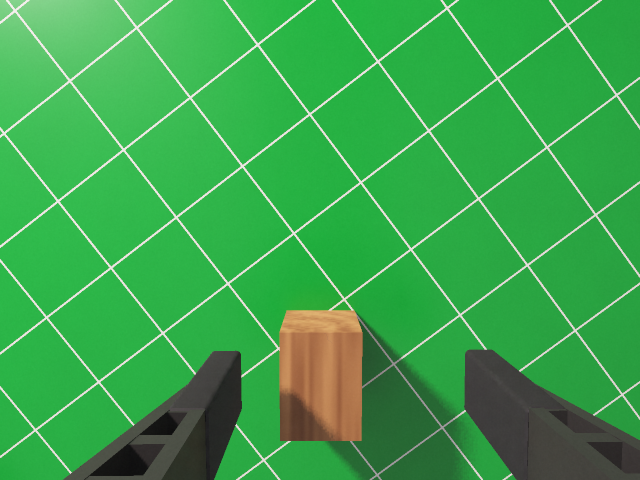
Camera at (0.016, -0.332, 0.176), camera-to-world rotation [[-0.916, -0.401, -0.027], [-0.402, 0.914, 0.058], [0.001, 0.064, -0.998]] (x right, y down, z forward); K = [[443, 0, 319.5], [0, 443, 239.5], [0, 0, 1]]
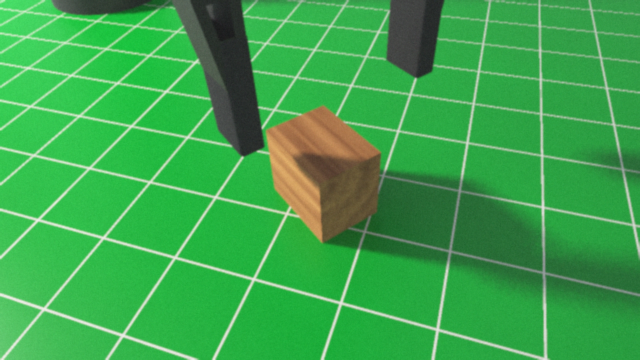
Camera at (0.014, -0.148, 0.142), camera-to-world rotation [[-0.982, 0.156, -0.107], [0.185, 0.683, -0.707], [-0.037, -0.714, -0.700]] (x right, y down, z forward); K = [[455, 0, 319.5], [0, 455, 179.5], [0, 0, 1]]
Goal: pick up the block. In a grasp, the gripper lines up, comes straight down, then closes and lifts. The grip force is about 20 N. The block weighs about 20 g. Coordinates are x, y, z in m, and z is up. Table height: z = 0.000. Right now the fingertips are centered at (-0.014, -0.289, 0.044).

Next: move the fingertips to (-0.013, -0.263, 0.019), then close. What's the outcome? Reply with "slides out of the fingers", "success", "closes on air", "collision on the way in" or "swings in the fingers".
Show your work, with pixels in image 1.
Open fingertips: (223, 419) and (410, 418)
Their height above the table: 0.019 m
Way in: clear.
The fingers overlap it by 0.013 m from their tips.
Width at the pads: 0.026 m
Once gripped, the pads press on it head-on.
Weight: about 20 g
Center of mass: (320, 369), 0.016 m horizontally from the middle of where it's gripped
The pads can hold that.
Answer: success

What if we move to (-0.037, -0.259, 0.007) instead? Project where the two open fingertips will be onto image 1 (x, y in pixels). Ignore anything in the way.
(282, 438) and (455, 437)

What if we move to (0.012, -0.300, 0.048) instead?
(170, 320) and (403, 319)

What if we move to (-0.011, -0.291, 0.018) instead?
(250, 346) and (437, 345)
